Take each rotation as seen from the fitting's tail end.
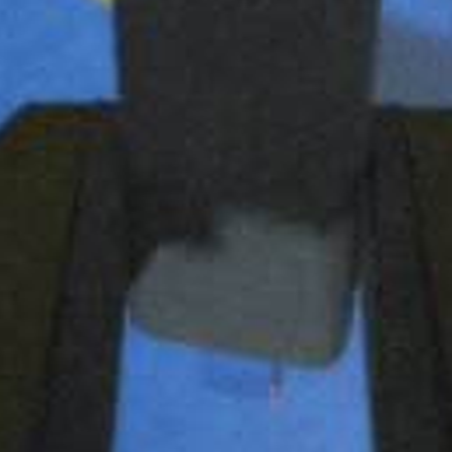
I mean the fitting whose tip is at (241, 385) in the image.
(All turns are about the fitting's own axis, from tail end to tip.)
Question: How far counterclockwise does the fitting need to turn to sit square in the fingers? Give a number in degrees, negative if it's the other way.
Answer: 14

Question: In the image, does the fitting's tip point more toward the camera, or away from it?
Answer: Away
